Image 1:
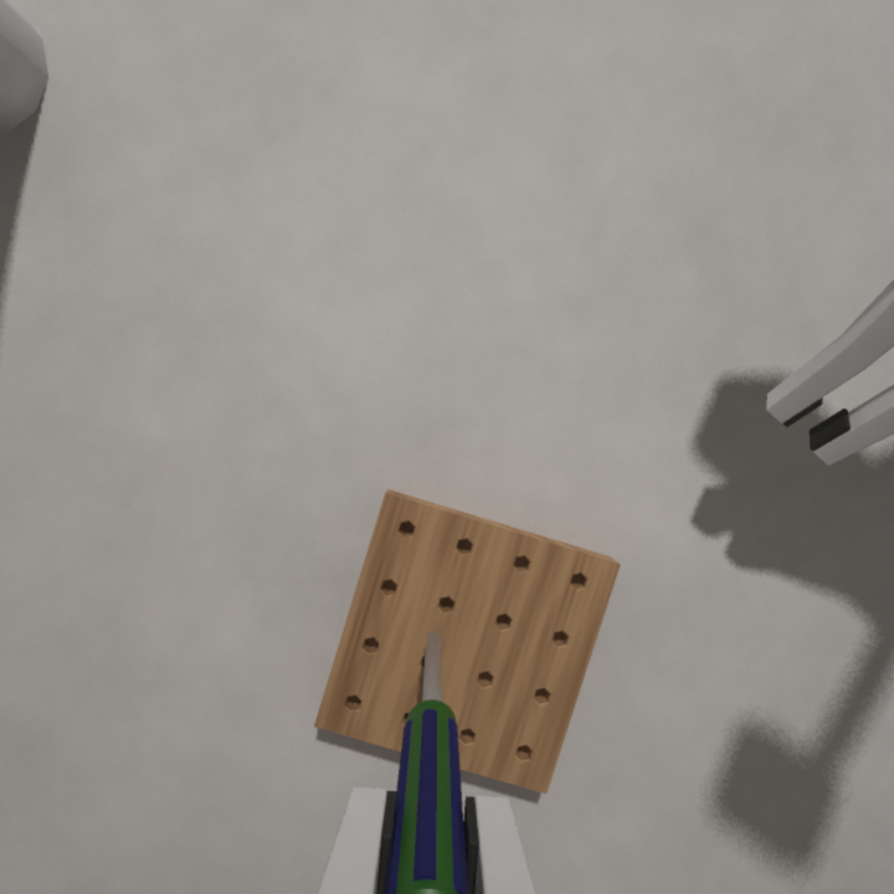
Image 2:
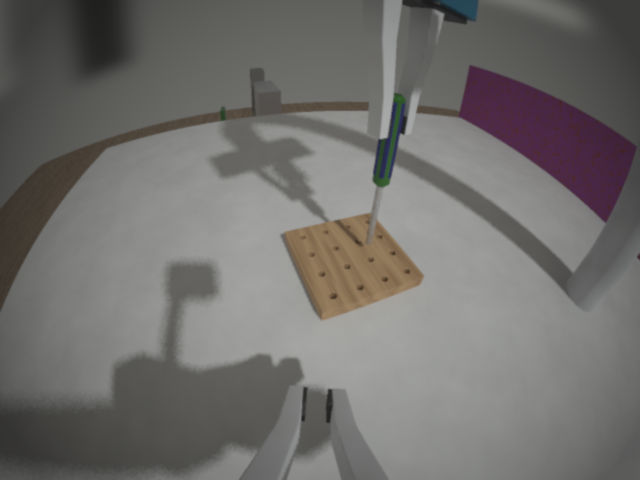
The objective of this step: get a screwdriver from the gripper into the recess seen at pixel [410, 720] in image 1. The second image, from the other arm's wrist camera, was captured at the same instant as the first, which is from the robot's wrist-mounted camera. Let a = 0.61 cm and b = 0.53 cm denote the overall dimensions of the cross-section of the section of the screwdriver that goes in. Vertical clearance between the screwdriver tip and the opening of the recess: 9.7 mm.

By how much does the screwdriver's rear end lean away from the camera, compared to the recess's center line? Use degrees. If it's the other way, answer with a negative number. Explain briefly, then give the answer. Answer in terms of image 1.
If it were straight, the screwdriver would be seen about 21° from end-on
It's seen about 20° from end-on
Its rear end leans 21 - 20 = 1° nearer to the camera, so its tip points further from the camera
So: -1

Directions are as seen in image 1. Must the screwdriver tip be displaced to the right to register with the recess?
no

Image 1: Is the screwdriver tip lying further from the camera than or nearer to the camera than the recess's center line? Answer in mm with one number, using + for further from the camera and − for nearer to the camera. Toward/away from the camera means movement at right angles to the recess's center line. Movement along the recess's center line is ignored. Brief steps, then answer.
Image 1: tip at x=433, y=638, recess at x=410, y=720
Image 2: tip at x=368, y=243, recess at x=347, y=226
Let g be the gap along the axis, d the offset away from image 1's camera, and s the offset to the right in image 1
s ≈ 7.5 mm
In image 1 it looks -30.6 mm out along the axis: 0.47 g + 0.88 d - 0.03 s = -30.6
In image 2 it looks -13.5 mm out along the axis: 0.78 g + 0.45 d - 0.44 s = -13.5
Solving: g = 9.9 mm, d = -39.8 mm
So: -39.8

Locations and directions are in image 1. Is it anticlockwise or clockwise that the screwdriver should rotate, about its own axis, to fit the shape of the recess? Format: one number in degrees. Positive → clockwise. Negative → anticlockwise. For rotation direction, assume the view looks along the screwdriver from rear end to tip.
12
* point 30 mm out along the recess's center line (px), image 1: x=406, y=762
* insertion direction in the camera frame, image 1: [-0.02, -0.04, 1.00]
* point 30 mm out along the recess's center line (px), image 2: x=349, y=203
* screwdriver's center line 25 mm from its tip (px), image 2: x=372, y=223
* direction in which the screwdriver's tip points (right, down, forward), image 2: [-0.05, 0.72, 0.69]
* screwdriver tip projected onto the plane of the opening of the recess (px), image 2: x=366, y=250
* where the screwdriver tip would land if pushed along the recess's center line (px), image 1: x=433, y=629
